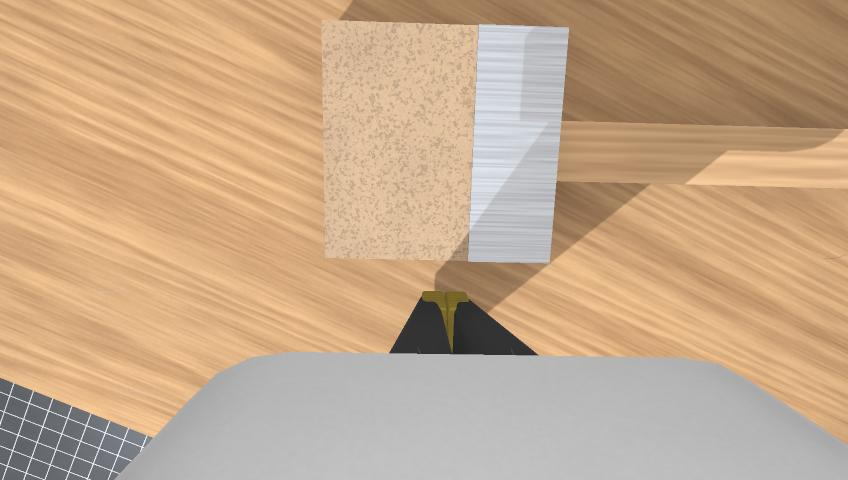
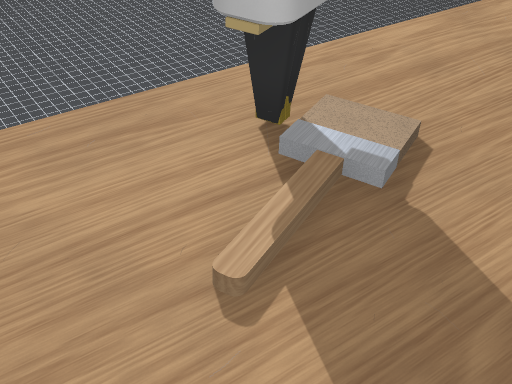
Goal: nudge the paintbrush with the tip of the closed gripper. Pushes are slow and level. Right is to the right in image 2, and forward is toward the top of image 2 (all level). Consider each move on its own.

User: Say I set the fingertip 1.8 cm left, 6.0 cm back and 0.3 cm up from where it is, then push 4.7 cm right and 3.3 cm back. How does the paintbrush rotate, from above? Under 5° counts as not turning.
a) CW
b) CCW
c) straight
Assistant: b

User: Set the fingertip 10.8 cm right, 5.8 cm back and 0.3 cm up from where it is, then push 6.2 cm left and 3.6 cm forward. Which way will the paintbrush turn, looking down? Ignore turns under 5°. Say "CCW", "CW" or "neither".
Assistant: CCW

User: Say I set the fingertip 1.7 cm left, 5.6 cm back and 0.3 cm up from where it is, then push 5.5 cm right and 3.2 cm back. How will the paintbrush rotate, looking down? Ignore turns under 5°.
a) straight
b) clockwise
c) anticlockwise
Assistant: c

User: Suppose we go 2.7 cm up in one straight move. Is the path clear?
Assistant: Yes.

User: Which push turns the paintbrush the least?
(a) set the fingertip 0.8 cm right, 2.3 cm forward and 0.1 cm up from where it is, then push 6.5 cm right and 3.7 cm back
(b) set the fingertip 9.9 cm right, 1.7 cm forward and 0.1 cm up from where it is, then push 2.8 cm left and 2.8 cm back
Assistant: (b)
